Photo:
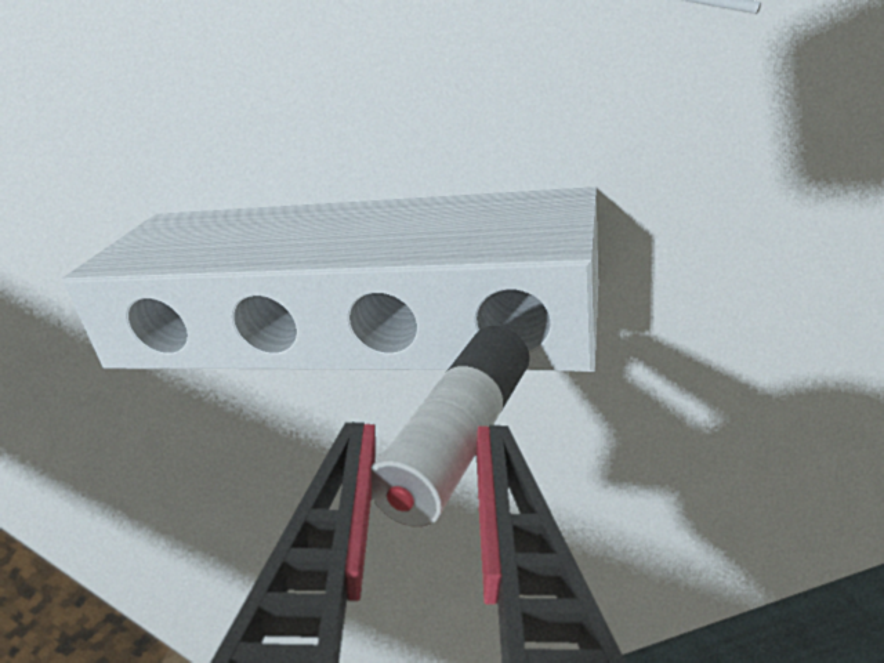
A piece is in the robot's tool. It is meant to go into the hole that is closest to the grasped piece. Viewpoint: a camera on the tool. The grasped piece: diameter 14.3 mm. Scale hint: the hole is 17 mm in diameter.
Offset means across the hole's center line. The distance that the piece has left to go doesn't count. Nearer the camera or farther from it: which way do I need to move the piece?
Nearer the camera.
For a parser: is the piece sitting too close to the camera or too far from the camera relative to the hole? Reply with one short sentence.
It is too far from the camera.
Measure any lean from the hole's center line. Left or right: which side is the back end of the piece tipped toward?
Left
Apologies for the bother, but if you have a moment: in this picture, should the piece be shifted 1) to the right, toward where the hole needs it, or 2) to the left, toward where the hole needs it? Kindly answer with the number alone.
1
